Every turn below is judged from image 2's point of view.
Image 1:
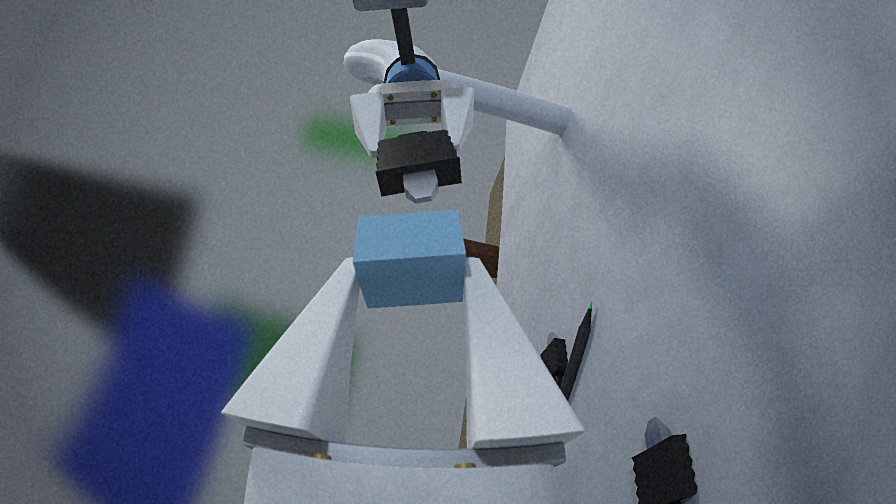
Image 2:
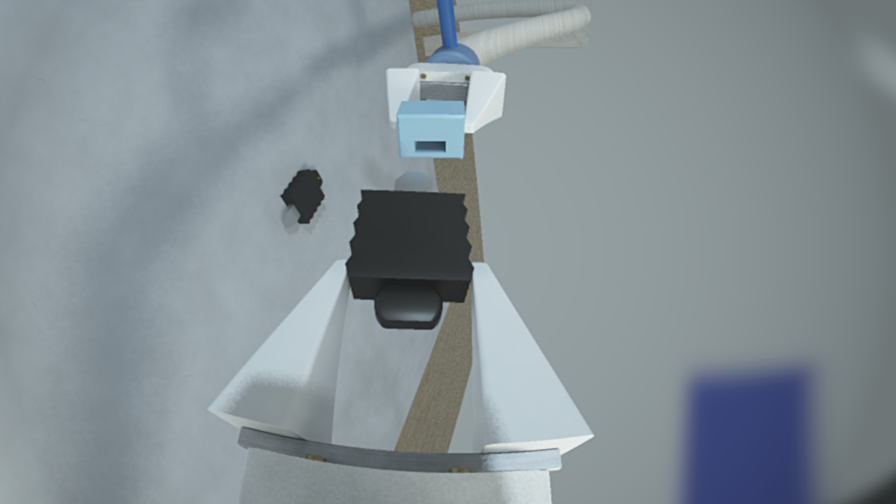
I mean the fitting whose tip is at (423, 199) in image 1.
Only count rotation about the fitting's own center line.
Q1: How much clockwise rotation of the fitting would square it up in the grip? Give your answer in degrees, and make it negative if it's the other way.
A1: -5

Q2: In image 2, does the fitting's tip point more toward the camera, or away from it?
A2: away
